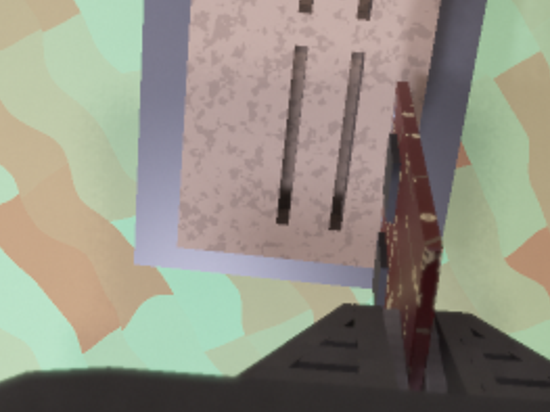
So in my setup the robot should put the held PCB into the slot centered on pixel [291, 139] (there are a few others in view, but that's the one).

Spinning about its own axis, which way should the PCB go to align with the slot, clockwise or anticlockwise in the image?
It should go clockwise.

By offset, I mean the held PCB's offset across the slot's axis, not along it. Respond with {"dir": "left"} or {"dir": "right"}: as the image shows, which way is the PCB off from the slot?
{"dir": "right"}

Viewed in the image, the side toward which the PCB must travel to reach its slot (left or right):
Left

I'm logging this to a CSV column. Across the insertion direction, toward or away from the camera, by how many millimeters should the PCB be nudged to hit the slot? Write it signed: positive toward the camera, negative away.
3
